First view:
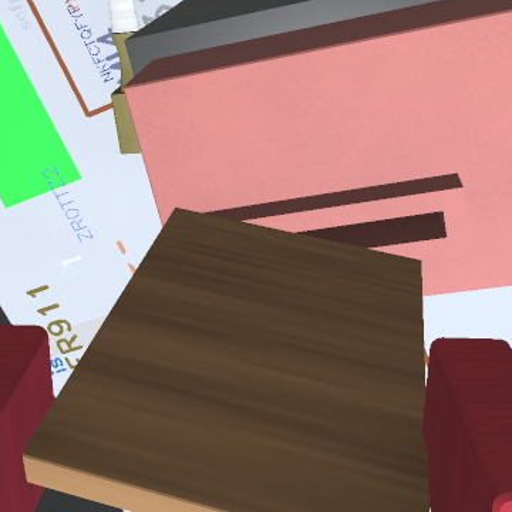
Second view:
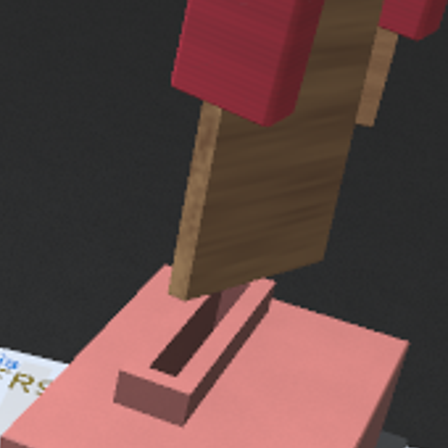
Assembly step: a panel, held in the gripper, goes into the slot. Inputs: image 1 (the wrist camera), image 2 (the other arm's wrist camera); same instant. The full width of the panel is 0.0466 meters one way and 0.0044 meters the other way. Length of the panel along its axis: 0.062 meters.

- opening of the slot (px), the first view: [323, 241]
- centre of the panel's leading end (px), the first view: [293, 242]
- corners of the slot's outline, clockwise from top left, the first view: [207, 245], [443, 210], [447, 237], [213, 269]
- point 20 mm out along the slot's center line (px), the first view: [322, 292]
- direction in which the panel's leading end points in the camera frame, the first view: [0.22, -0.42, 0.88]
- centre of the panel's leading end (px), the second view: [248, 276]
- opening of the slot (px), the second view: [203, 322]
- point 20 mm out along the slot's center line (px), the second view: [222, 236]
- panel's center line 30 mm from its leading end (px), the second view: [279, 133]
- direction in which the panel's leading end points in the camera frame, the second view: [-0.10, 0.90, 0.43]
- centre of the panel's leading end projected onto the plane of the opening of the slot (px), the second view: [237, 323]
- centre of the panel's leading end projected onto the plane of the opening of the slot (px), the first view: [296, 218]

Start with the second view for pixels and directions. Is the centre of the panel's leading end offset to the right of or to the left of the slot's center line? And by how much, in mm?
right, 6.9 mm

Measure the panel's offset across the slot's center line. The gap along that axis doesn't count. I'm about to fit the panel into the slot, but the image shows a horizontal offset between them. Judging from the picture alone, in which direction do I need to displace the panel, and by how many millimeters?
Left, 6.9 mm.

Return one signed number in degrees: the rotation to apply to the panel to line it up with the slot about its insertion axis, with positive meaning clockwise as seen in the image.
-20

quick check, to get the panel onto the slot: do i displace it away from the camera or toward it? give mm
toward the camera, 3.1 mm

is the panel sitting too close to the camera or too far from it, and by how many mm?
too far from the camera, 3.1 mm

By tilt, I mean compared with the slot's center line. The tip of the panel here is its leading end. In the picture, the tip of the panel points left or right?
right

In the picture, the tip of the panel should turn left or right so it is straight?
left

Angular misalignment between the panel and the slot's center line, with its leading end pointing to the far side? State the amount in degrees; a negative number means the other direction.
-6

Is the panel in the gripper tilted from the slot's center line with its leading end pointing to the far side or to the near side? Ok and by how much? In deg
near side, 6 degrees

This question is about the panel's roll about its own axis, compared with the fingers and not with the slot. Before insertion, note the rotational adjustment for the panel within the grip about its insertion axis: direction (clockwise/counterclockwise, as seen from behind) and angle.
Counterclockwise, 7°
